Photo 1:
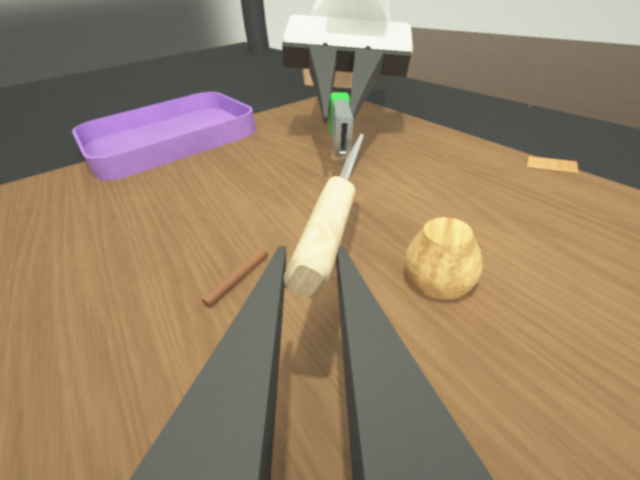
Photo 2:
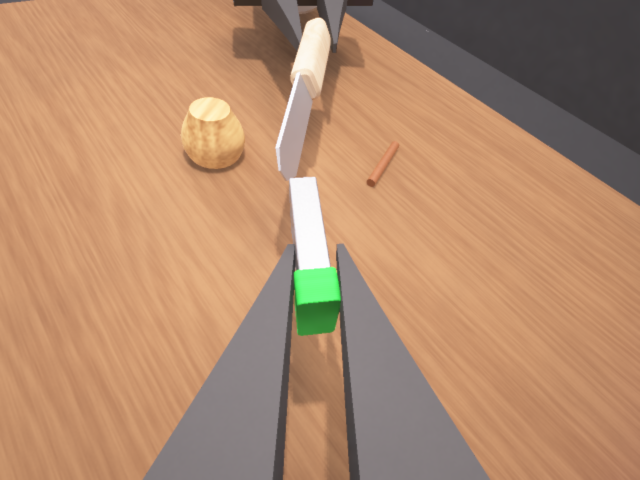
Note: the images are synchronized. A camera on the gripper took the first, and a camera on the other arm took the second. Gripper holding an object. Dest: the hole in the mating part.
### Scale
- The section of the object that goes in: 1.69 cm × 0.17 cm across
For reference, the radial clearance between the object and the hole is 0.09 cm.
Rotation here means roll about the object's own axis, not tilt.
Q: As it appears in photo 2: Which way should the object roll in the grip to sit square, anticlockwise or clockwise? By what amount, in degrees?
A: clockwise, 24.3°
